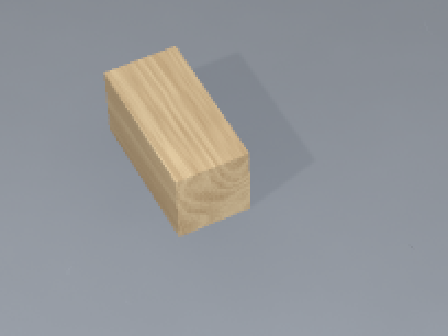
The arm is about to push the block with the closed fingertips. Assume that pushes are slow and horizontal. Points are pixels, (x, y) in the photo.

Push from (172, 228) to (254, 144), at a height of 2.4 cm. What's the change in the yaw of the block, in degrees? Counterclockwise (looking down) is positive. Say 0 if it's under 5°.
47
